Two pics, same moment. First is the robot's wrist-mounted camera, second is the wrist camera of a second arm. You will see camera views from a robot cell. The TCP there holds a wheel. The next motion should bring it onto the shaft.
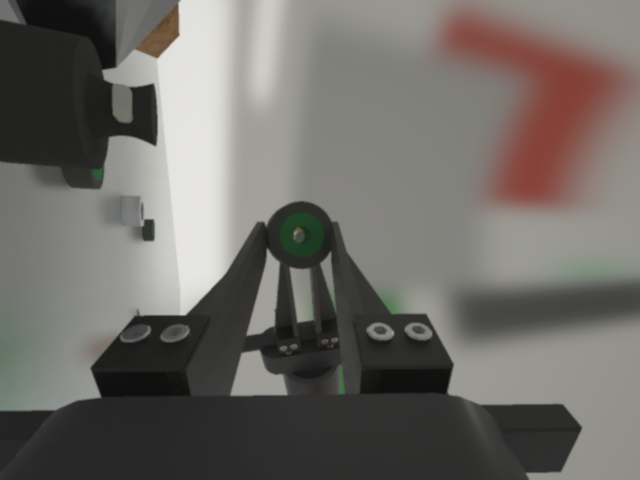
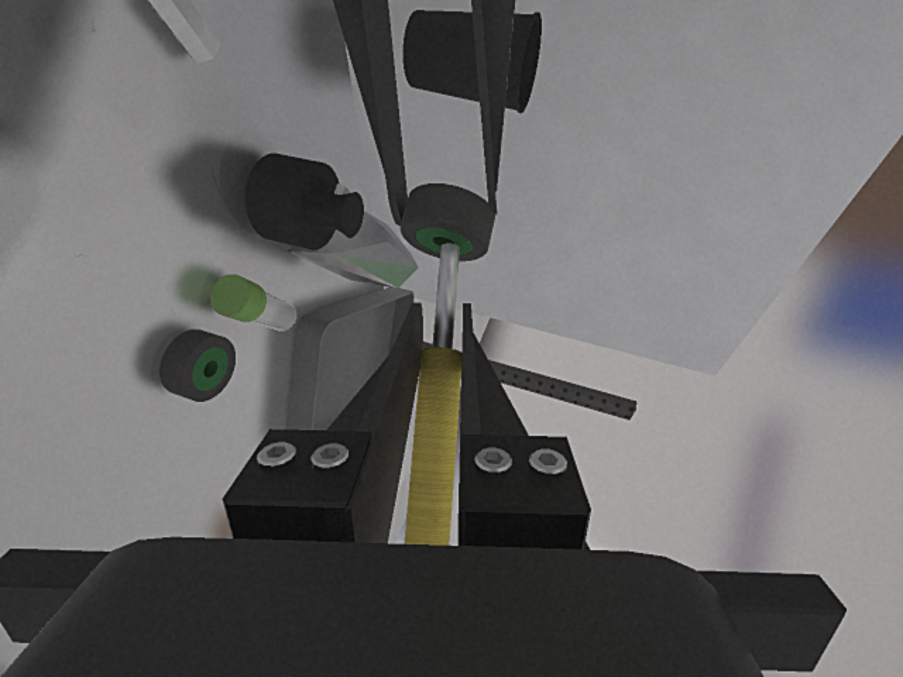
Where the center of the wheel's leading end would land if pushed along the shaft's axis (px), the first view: [296, 235]
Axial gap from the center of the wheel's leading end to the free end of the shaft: 3 mm
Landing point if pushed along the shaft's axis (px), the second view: [442, 248]
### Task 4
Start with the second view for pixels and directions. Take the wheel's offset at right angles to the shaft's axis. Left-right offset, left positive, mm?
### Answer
3 mm
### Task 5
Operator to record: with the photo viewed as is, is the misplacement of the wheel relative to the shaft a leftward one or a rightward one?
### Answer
Leftward
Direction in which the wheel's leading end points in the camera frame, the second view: [-0.22, 0.95, -0.20]
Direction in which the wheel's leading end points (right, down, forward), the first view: [-0.29, -0.02, 0.96]
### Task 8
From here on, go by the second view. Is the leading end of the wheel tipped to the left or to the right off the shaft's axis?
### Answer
Left
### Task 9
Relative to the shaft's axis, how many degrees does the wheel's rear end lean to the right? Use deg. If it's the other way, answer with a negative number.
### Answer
8
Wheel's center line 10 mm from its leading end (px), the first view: [300, 235]
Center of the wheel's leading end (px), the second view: [443, 242]
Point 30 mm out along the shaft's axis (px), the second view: [456, 173]
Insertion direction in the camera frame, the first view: [-0.15, -0.04, 0.99]
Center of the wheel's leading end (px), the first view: [296, 235]
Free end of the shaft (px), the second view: [450, 247]
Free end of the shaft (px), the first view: [301, 237]
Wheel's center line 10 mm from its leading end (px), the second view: [449, 218]
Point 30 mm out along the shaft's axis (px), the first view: [307, 238]
